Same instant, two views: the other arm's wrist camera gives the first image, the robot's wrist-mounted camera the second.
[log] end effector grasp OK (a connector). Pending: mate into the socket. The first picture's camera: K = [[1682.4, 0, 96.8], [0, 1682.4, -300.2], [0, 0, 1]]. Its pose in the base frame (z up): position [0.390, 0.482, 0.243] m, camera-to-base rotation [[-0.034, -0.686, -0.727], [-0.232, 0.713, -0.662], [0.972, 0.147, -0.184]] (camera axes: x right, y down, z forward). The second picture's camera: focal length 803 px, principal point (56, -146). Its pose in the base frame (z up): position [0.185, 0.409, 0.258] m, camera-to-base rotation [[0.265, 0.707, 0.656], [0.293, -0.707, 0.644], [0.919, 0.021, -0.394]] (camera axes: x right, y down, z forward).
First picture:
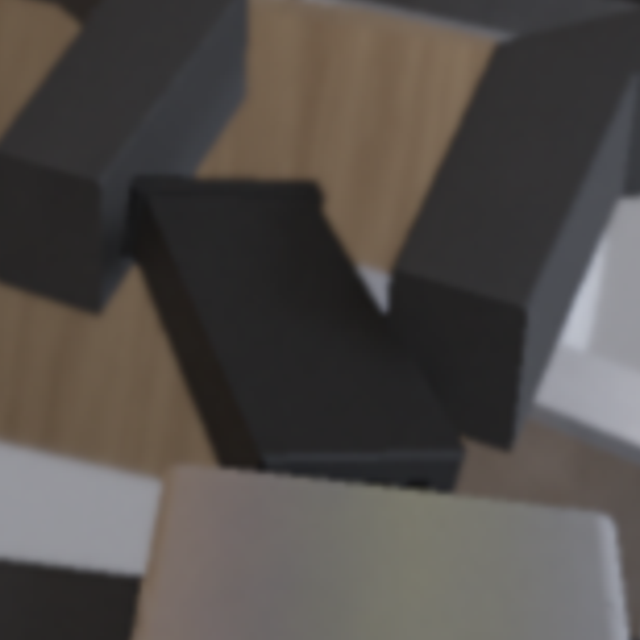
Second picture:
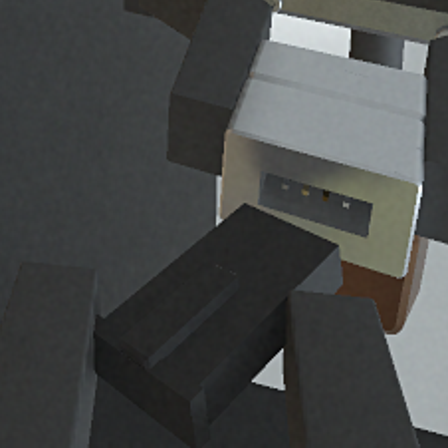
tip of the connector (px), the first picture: (357, 491)
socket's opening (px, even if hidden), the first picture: (379, 592)
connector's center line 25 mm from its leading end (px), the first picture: (225, 227)
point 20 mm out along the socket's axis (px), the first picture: (388, 335)
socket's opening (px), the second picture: (313, 204)
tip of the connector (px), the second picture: (293, 240)
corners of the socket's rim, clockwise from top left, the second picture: (260, 170), (373, 203), (367, 238), (257, 204)
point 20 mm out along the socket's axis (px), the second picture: (285, 337)
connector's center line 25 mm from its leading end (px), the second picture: (151, 371)
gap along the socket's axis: 6.2 mm
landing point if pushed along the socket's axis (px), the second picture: (301, 204)
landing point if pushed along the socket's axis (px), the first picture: (353, 580)

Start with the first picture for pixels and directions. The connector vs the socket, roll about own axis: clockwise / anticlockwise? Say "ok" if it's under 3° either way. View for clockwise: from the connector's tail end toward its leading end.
anticlockwise

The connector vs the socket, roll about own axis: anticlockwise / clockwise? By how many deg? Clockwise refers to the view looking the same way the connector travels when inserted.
anticlockwise, 13°

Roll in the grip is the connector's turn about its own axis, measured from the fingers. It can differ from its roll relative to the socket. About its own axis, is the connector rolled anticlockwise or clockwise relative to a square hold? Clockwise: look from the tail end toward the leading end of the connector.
anticlockwise

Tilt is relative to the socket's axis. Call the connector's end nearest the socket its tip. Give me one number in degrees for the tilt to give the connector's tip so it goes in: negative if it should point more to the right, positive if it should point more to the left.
+24°

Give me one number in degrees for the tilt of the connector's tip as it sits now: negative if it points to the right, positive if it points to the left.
-24°

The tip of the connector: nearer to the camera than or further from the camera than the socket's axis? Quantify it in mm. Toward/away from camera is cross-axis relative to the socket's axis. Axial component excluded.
nearer, 0.6 mm

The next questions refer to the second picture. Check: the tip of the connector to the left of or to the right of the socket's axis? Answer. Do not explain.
left

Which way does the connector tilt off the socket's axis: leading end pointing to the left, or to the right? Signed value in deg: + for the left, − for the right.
-24

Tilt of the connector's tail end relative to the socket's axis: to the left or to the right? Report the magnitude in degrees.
left, 24°
